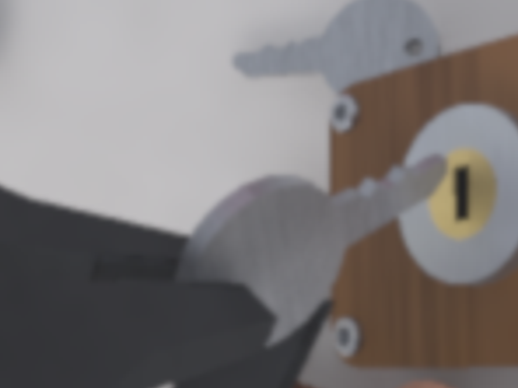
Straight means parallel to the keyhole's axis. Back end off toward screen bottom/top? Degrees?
Toward screen bottom, 32°
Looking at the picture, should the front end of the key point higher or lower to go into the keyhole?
lower
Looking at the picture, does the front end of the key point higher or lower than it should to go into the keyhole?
higher
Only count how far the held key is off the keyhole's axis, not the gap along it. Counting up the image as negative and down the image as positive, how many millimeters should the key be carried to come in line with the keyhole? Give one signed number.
+4.1 mm
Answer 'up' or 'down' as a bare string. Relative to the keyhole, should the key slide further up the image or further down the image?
down
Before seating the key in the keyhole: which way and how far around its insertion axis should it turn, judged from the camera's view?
counterclockwise 35°
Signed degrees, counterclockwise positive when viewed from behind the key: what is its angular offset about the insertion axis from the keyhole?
-35
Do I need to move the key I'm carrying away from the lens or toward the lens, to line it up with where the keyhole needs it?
I need to move it toward the lens.
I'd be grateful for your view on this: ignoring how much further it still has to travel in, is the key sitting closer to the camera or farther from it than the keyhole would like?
farther
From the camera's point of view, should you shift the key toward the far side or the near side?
The near side
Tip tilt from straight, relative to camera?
7° toward the camera.
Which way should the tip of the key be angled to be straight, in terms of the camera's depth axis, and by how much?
Away from the camera, 7°
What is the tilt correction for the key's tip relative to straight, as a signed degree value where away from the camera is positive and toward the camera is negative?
+7°
